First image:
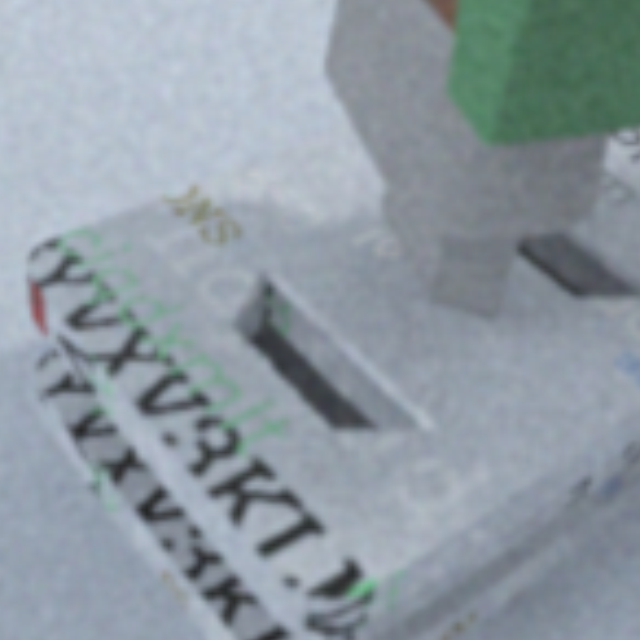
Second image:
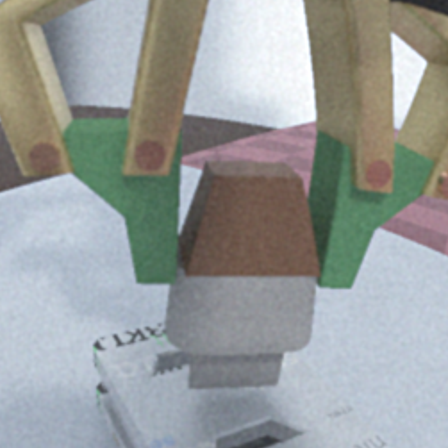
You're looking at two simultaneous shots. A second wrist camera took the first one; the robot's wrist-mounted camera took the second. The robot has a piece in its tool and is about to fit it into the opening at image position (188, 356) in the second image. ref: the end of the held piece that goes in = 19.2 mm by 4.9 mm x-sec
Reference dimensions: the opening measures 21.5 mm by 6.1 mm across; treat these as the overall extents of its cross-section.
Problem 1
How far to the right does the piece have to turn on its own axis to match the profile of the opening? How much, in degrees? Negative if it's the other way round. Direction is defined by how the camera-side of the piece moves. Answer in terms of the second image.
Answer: 21.4

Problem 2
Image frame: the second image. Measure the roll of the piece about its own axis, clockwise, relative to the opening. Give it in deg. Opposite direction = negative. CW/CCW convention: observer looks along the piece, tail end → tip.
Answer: 21.4
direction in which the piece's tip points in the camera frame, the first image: [-0.01, 0.79, 0.62]
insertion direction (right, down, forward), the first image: [0.01, 0.80, 0.60]
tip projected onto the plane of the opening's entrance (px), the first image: [423, 278]
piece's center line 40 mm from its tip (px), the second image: [250, 197]

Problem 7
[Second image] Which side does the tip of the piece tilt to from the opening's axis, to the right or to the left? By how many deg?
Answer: right, 1.0 degrees
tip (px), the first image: [428, 252]
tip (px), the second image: [231, 380]
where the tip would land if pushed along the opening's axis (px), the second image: [229, 391]
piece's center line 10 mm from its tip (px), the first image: [447, 160]

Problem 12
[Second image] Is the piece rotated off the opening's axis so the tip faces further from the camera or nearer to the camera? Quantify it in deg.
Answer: further, 0.7 degrees
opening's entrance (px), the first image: [314, 359]
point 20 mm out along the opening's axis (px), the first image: [339, 158]

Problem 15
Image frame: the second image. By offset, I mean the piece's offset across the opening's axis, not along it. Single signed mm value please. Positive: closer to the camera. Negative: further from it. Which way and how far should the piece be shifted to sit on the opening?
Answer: -10.8
